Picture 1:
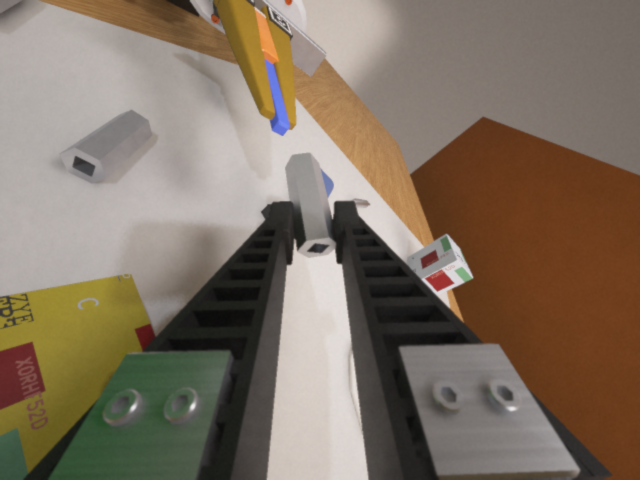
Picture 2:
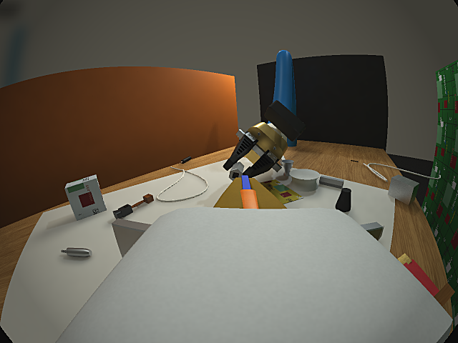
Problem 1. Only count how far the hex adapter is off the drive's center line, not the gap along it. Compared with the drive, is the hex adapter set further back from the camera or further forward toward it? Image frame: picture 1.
Further back
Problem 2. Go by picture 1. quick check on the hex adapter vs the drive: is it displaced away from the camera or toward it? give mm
away from the camera, 7.7 mm
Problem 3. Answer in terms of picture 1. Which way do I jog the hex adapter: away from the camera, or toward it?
toward
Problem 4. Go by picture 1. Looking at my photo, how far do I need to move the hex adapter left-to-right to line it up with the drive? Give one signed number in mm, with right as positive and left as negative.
-5.1 mm
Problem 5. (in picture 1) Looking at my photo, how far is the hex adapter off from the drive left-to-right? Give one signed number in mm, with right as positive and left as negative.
+5.1 mm
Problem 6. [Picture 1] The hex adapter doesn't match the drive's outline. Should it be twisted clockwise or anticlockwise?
clockwise
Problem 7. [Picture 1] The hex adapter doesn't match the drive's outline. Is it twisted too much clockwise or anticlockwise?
anticlockwise
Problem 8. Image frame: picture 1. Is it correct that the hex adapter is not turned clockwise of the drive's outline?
Yes
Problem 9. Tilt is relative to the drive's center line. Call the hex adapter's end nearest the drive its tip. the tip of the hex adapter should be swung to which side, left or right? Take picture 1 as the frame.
left
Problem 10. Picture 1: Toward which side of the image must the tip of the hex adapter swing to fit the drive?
Left
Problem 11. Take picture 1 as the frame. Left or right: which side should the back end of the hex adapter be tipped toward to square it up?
Right
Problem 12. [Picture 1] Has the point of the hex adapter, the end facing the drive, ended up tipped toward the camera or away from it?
Away from it
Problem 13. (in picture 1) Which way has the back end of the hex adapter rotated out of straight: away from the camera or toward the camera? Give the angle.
Toward the camera, 3°
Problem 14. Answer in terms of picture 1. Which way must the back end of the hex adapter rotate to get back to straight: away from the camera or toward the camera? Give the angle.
Away from the camera, 3°
